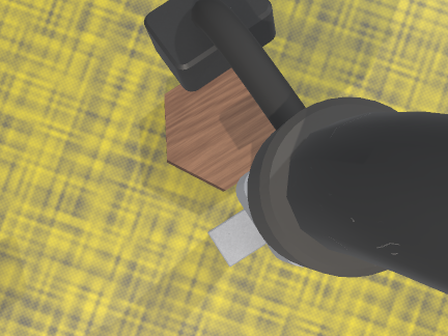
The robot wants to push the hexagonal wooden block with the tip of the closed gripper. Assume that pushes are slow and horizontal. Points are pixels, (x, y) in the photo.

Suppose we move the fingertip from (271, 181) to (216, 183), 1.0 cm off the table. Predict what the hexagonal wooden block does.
It slides, and turns clockwise by about 20° (seen from above).
